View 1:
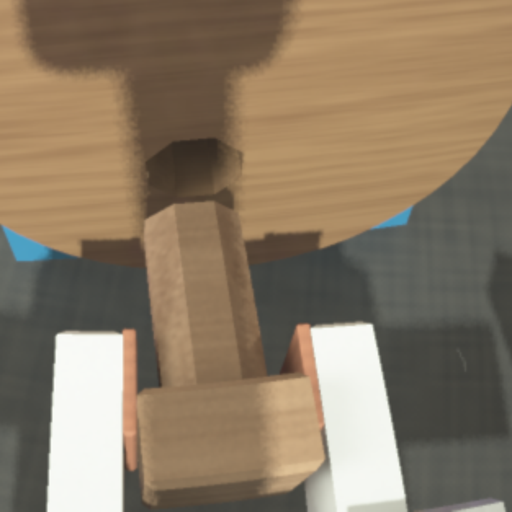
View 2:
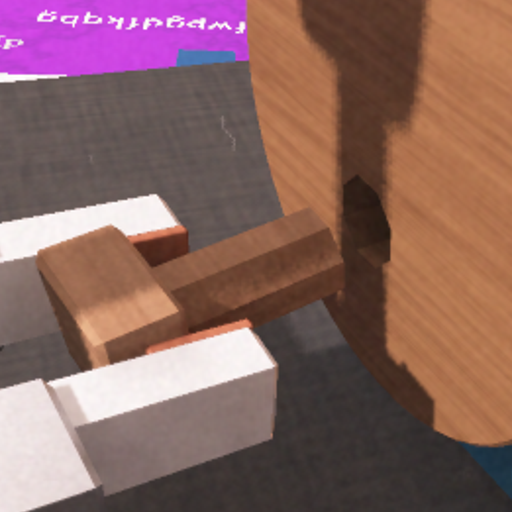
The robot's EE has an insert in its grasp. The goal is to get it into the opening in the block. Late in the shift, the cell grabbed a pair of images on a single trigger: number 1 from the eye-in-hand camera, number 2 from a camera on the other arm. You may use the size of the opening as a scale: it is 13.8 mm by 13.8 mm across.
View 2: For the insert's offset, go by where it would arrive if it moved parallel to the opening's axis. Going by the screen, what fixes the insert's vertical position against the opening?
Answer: Bring it higher
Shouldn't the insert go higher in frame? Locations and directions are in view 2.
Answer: Yes
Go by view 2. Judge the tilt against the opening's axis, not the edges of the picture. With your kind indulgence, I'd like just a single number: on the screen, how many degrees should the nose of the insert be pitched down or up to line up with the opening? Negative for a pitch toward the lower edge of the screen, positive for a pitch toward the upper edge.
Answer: -4°
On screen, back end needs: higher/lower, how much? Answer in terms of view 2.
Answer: Higher, 4°
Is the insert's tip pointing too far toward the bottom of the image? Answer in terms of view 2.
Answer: No
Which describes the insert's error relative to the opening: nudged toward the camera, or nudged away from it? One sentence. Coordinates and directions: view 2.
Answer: It's nudged away from the camera.
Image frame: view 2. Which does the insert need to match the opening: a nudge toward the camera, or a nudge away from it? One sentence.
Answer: It needs a nudge toward the camera.
